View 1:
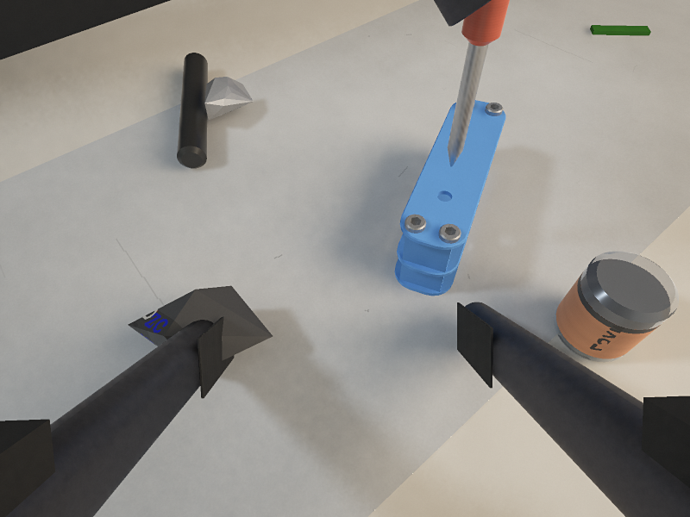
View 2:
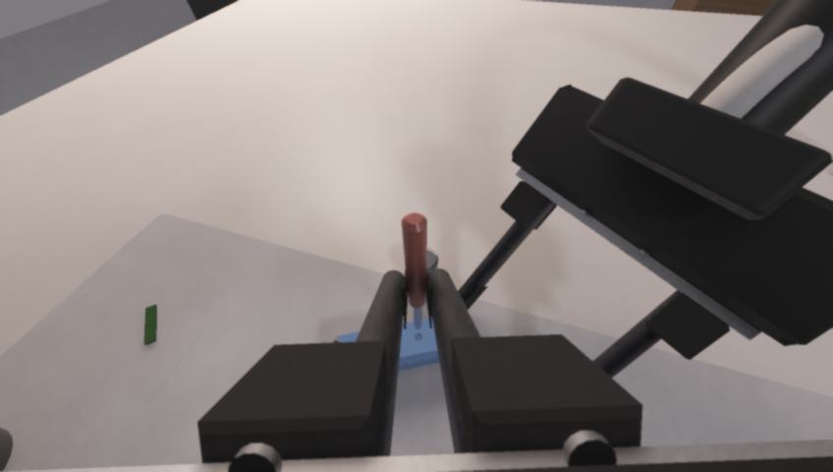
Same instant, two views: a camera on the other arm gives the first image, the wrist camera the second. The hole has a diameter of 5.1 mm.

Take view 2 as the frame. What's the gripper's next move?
It's lined up and straight, so guide it straight in.
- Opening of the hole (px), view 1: (444, 196)
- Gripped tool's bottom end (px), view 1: (451, 166)
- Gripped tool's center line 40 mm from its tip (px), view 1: (479, 39)
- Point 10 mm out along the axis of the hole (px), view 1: (449, 174)
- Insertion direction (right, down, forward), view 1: [0.03, 0.59, 0.81]
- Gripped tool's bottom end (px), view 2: (418, 329)
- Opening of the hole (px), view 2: (418, 337)
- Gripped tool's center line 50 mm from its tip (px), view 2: (416, 292)
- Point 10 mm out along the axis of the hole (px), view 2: (418, 331)
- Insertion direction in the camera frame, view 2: [0.02, 0.61, 0.79]
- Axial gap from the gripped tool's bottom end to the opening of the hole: 1.34 cm
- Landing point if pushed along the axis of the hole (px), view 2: (418, 337)
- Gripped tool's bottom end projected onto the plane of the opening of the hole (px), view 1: (444, 196)
